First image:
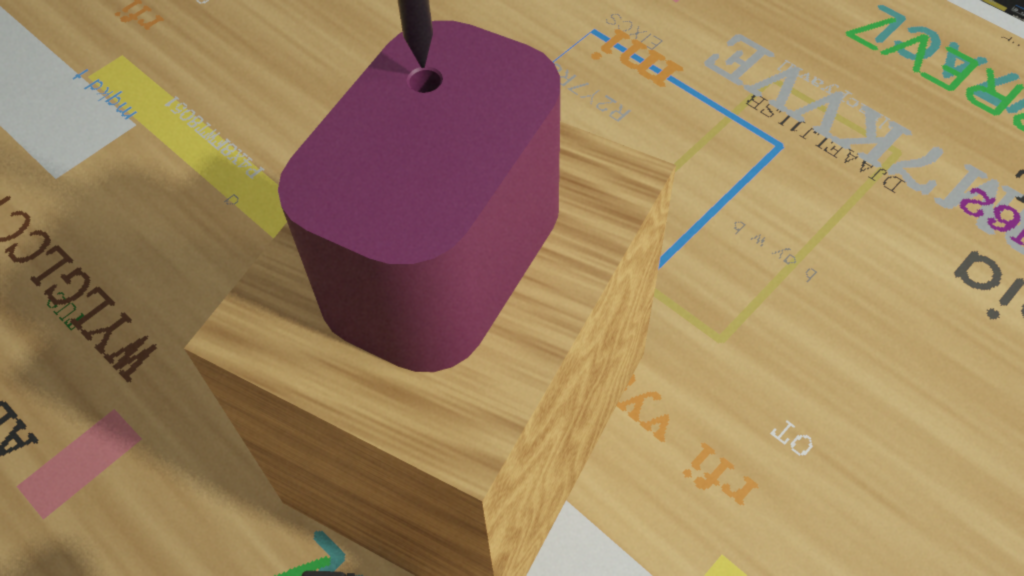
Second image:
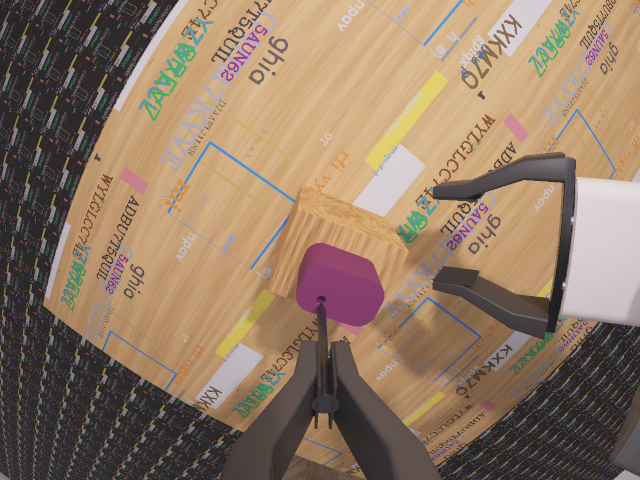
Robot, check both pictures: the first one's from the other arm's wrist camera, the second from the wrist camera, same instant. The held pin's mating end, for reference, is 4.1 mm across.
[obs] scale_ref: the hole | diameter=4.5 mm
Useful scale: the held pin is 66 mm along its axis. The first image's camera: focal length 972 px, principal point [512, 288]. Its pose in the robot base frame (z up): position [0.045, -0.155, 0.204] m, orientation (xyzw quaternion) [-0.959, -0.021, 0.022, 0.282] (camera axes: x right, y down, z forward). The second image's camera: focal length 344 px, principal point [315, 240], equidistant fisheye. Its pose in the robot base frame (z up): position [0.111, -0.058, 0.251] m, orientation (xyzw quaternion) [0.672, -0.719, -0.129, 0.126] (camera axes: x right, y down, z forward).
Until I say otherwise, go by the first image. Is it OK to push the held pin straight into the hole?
Yes. It's lined up and straight, so slide it straight in.
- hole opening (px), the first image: [424, 79]
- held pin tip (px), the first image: [422, 66]
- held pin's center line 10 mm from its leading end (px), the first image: [414, 10]
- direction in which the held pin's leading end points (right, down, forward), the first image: [0.03, 0.54, 0.84]
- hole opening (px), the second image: [321, 300]
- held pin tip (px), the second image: [321, 302]
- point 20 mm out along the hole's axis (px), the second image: [322, 323]
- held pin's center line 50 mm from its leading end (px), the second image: [324, 372]
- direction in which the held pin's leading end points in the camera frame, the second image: [-0.01, -0.35, 0.94]
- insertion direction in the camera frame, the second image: [-0.01, -0.35, 0.94]
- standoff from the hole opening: 0.002 m
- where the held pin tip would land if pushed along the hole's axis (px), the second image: [320, 300]
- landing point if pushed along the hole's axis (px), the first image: [424, 79]
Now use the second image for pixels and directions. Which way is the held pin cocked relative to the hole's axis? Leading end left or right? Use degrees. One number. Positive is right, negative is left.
0
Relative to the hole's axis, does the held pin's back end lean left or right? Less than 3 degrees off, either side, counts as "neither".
neither
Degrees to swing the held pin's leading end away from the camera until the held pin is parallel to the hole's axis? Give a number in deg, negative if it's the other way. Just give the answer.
0
